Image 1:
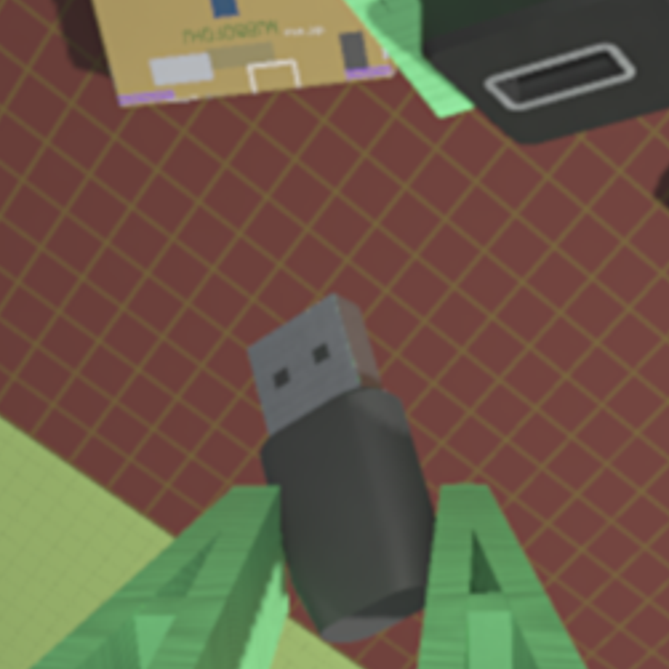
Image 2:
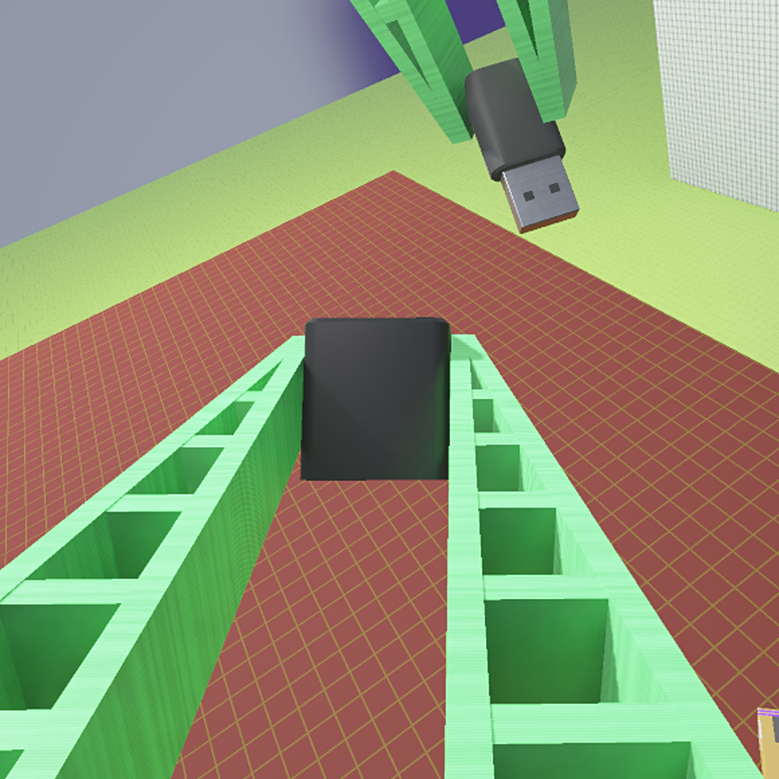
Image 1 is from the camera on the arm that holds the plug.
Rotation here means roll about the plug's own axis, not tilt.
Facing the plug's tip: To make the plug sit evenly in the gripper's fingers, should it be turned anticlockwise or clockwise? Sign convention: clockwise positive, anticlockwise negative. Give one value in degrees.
-32
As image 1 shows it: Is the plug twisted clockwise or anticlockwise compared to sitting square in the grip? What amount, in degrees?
anticlockwise, 32 deg
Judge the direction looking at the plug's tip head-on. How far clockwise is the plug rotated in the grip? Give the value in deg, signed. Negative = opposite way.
32
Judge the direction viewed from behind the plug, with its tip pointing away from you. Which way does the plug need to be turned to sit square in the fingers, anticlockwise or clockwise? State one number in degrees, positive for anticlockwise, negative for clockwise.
-32
